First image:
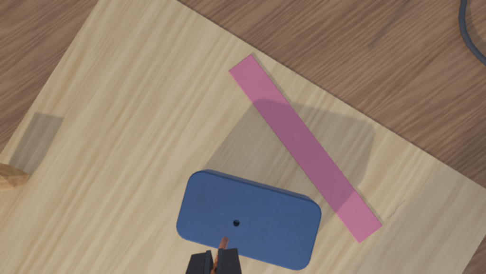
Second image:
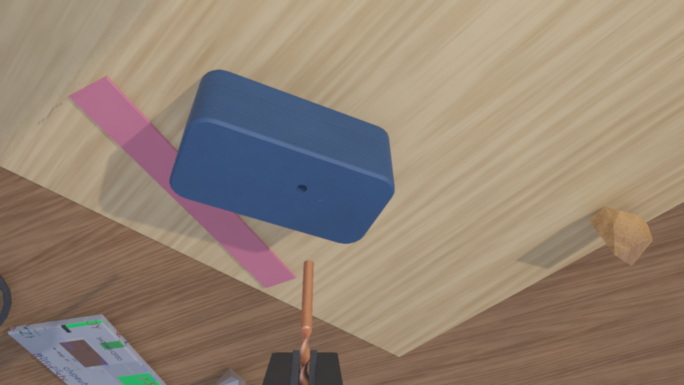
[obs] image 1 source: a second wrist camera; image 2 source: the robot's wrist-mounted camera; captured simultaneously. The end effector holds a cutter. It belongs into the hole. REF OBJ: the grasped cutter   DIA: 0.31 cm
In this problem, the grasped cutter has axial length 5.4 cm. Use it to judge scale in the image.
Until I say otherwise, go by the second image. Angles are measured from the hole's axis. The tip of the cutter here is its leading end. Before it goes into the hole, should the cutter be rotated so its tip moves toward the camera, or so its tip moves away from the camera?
It should be rotated so its tip moves toward the camera.

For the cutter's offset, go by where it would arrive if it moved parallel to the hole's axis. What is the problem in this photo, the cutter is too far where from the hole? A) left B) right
B

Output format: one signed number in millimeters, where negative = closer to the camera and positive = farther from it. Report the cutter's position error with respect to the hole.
-1.7

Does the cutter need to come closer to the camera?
No.

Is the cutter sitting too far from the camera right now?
No
